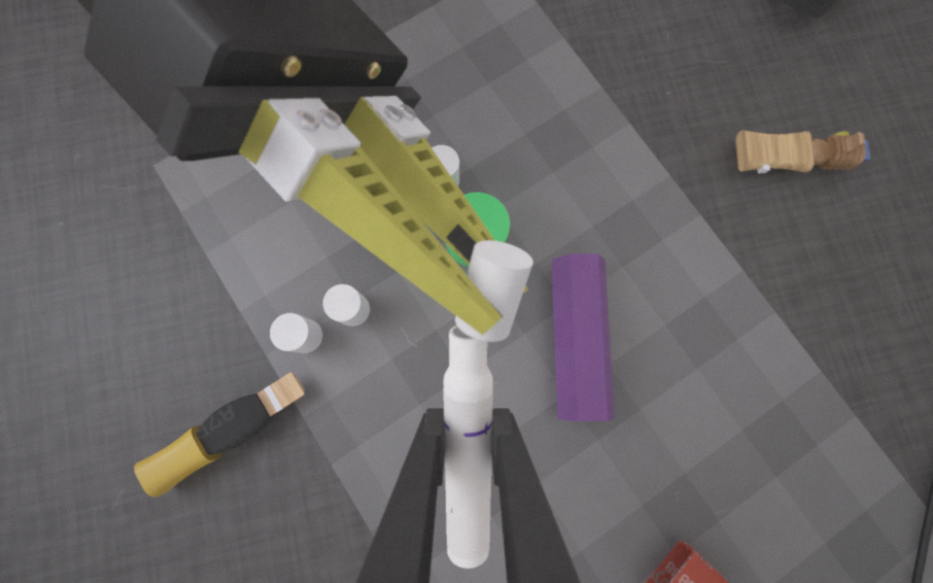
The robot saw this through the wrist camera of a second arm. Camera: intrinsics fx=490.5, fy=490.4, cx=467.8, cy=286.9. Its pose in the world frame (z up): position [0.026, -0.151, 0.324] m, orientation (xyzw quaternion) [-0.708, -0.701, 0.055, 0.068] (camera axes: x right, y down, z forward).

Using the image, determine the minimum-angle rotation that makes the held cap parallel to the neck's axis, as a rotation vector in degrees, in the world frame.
[7, -7, 11]
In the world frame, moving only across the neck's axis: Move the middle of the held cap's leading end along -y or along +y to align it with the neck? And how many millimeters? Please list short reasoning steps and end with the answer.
Move right ≈ -4.1 mm, along [0.02, 1.00, 0.03]
Move to the far side ≈ 0.4 mm, along [-0.52, 0.04, -0.85]
y: -4.1 × 1.0 + 0.4 × 0.04 = -4.1 mm
Final answer: -y, 4.1 mm
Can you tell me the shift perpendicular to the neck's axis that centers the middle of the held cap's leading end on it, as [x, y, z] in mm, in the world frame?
[-0.3, -4.0, -0.5]
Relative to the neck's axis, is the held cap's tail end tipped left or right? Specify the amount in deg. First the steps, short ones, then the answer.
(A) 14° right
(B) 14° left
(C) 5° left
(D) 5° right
Leading end at (482, 325)
20 mm back along its center line: (500, 264)
If it were straight, that would be at (483, 259)
The difference has a component of 17.3 px right
At about 3.68 px/mm, that's 17.3 / 3.68 = 4.7 mm
Its tail end leans asin(4.7 / 20) = 14° that way, so its leading end points left
Final answer: A
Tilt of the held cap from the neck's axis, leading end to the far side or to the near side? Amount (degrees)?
far side, 7°
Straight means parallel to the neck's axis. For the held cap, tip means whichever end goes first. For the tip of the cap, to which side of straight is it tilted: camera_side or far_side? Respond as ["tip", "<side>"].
["tip", "far_side"]
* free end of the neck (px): (468, 331)
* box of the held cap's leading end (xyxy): [455, 310, 509, 342]
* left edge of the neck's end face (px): (449, 331)
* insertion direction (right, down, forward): [0.00, 0.93, 0.37]
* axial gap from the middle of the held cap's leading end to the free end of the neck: 2.2 mm
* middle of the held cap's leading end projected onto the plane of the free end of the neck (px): (482, 332)
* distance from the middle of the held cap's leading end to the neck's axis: 4.1 mm
